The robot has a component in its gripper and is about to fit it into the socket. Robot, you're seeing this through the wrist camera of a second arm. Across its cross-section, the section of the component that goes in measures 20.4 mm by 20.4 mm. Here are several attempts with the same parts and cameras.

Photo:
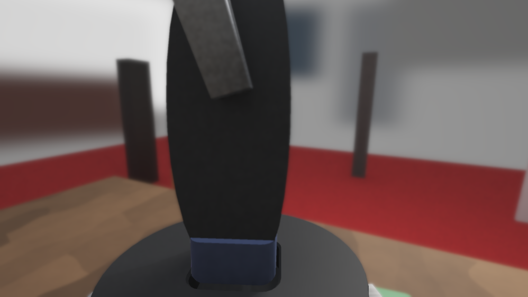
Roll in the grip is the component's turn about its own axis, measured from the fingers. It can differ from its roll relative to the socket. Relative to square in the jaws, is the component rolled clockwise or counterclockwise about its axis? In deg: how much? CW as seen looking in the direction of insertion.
0°
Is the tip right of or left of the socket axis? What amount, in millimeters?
0.0 mm
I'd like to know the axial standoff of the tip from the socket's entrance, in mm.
0.1 mm

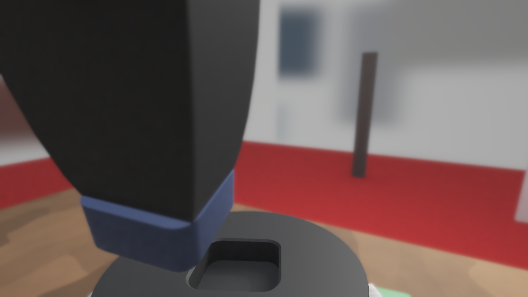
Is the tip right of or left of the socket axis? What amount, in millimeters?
Left, 14.6 mm
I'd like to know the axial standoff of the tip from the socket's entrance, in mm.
17.3 mm

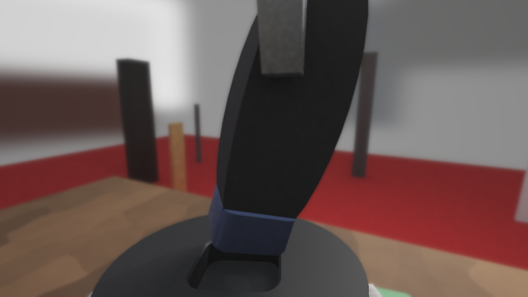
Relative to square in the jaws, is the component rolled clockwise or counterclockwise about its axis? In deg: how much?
Counterclockwise, 31°
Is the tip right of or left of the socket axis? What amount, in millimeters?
Right, 1.5 mm
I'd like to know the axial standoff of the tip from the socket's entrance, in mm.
5.2 mm

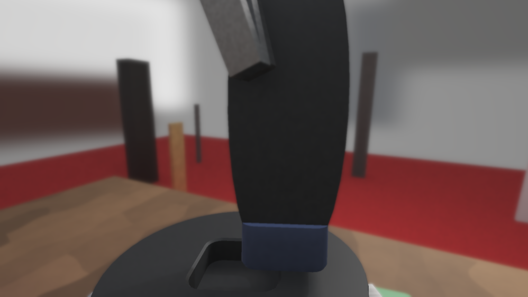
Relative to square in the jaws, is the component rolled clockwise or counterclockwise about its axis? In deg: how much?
Counterclockwise, 30°
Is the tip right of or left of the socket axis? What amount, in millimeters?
Right, 12.1 mm
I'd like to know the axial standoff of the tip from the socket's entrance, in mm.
3.3 mm

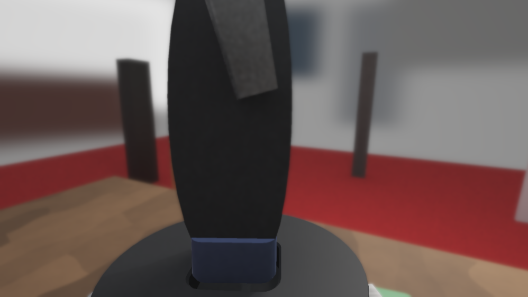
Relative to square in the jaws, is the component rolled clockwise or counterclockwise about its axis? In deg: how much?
Clockwise, 15°
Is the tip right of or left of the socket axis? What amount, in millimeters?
0.0 mm
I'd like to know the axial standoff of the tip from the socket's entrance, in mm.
0.1 mm

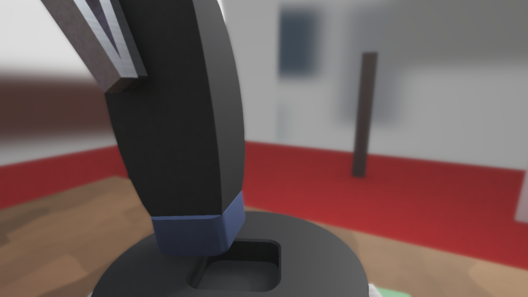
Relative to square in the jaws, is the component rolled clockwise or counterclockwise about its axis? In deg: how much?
Counterclockwise, 19°
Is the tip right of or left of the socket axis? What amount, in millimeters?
Left, 8.9 mm
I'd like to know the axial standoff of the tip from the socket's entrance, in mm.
3.8 mm

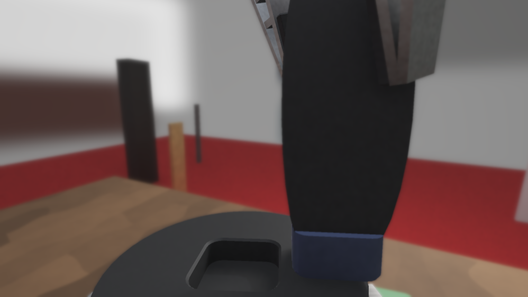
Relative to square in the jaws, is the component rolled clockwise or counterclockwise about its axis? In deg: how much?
Clockwise, 30°
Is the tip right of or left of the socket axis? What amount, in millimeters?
Right, 24.5 mm
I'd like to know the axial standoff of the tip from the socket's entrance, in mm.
2.6 mm
